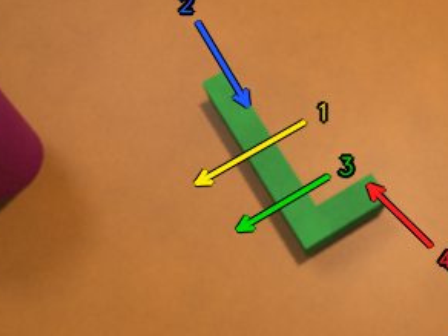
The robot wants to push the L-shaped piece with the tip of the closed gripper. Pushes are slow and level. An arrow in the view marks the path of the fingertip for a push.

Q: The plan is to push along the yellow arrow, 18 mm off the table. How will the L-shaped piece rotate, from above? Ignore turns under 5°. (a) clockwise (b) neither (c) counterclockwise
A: c
